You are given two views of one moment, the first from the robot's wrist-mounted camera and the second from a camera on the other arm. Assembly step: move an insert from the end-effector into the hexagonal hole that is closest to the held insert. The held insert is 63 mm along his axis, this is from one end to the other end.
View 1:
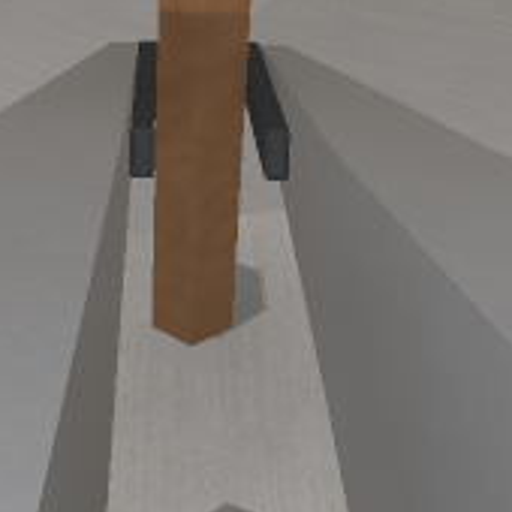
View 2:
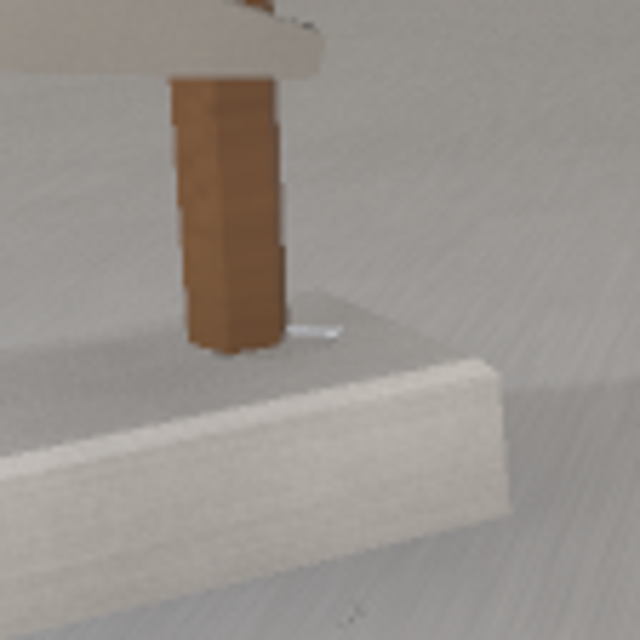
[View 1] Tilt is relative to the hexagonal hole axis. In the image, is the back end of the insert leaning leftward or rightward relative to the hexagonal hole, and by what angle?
Rightward, 10°

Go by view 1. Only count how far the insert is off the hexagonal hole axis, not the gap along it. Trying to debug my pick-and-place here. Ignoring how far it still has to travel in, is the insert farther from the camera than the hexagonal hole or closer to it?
Closer

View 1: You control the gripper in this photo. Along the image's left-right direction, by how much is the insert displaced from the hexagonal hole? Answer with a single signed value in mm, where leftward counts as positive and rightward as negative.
+3.5 mm

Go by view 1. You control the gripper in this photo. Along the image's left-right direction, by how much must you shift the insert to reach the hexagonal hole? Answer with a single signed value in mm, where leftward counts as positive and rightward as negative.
-3.5 mm

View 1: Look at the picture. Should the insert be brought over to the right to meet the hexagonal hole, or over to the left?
right
